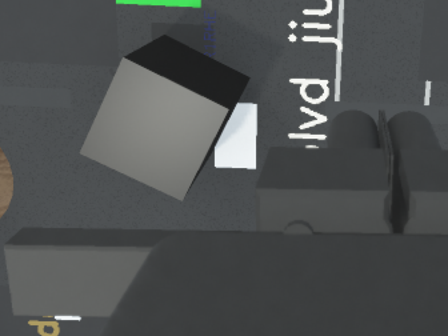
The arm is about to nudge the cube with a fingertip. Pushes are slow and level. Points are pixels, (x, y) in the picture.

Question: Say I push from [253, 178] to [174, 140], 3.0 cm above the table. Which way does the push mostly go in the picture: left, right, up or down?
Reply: left

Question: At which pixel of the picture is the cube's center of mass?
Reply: [172, 112]

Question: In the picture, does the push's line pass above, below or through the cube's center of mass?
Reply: Below it

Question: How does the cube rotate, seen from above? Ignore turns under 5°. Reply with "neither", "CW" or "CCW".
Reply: CW
